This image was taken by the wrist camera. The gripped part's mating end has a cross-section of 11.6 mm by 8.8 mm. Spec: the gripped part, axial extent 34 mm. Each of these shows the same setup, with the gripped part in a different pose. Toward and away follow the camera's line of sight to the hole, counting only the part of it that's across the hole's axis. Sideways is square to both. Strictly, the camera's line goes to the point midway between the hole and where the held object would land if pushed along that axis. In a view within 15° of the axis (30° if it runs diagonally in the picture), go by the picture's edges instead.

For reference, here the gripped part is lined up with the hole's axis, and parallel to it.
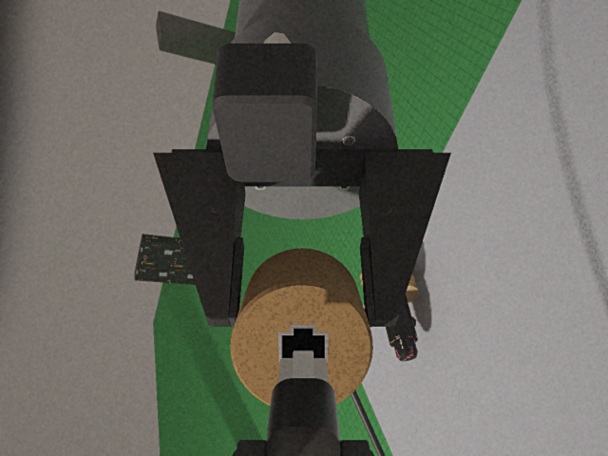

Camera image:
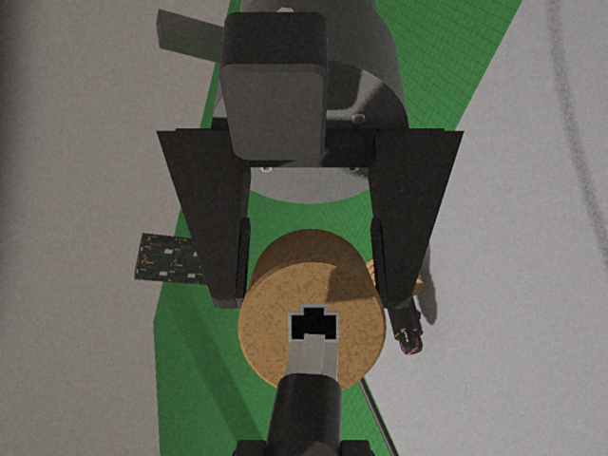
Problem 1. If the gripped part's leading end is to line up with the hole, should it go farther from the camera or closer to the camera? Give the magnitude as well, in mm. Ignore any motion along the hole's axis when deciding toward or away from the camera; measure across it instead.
closer, 1.8 mm
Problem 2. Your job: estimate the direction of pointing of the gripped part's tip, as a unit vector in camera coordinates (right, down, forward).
[0.10, -0.43, 0.90]

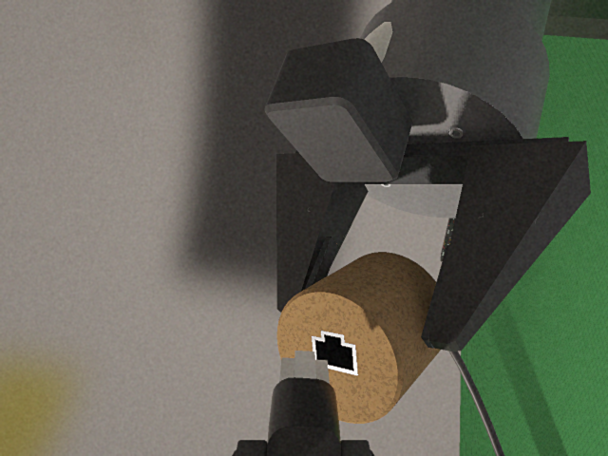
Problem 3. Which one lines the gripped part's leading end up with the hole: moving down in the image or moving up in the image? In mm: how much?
down, 2.0 mm
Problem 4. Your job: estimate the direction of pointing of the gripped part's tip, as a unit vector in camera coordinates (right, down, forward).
[0.00, -0.23, 0.97]
